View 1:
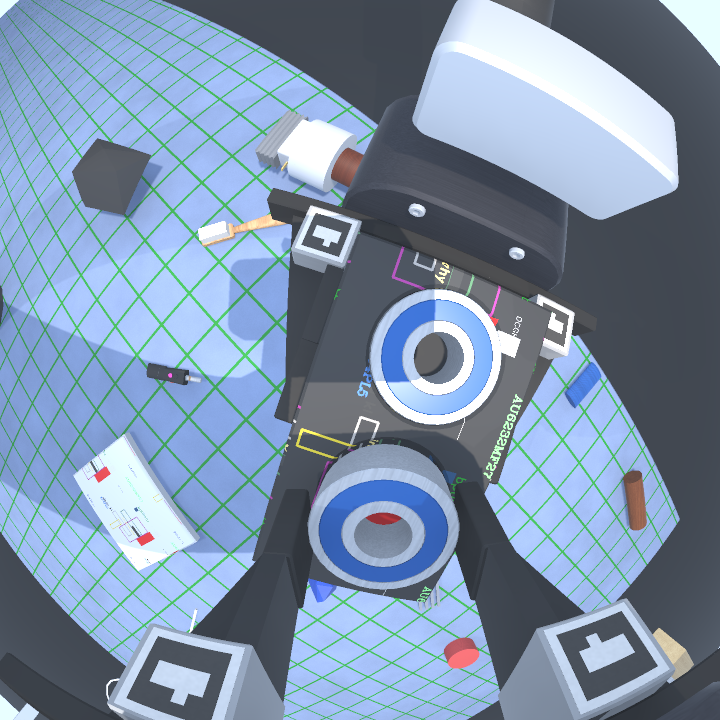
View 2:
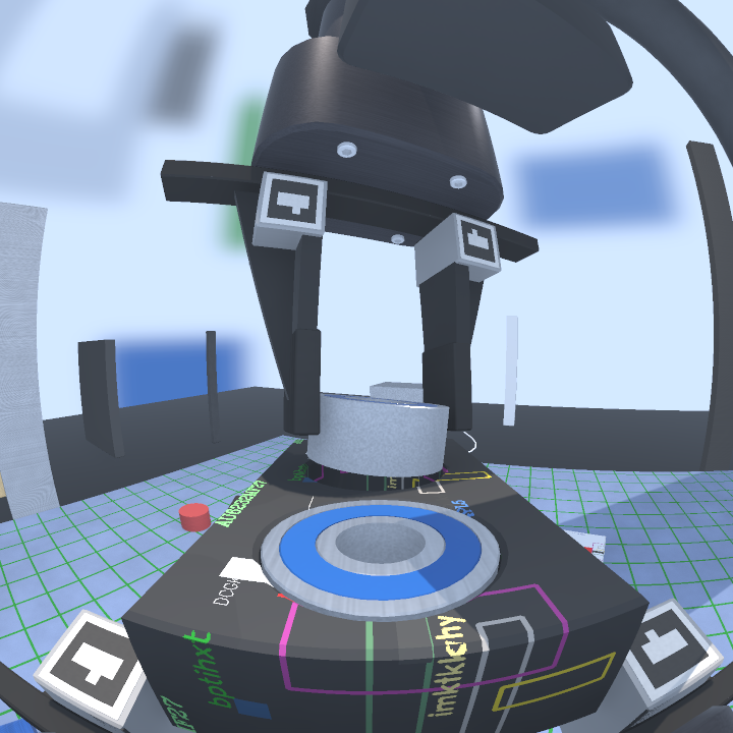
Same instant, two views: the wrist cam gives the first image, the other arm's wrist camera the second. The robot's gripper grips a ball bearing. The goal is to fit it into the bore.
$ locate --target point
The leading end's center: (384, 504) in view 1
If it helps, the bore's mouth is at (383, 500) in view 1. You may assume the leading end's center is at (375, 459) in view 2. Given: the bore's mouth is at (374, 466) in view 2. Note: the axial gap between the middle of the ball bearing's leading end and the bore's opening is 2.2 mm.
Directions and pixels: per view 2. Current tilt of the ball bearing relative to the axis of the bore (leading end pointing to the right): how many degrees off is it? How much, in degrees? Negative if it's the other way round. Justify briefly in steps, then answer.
Leading end at (375, 459)
10 mm back along its center line: (378, 423)
If it were straight, that would be at (375, 423)
The difference has a component of 3.5 px to the right
At about 3.72 px/mm, that's 3.5 / 3.72 = 0.9 mm
Its rear end leans asin(0.9 / 10) = 5° that way, so its leading end points to the left
Final answer: -5

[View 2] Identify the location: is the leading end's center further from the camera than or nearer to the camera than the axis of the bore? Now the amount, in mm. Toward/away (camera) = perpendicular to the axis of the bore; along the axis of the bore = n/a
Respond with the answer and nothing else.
Further, 0.1 mm

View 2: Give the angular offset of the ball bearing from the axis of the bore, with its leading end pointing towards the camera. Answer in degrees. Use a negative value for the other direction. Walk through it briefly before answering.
Leading end at (375, 459)
10 mm back along its center line: (378, 423)
If it were straight, that would be at (375, 423)
The difference has a component of 0.3 px further from the camera
At about 0.58 px/mm, that's 0.3 / 0.58 = 0.5 mm
Its rear end leans asin(0.5 / 10) = 3° that way, so its leading end points nearer to the camera
Final answer: 3
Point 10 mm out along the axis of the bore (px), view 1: (387, 518)
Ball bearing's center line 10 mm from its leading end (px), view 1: (383, 523)
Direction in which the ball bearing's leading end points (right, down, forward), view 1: [0.07, -0.10, 0.99]
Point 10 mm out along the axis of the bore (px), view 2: (374, 431)
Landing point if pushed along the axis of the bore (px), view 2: (374, 466)
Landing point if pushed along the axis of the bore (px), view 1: (383, 500)
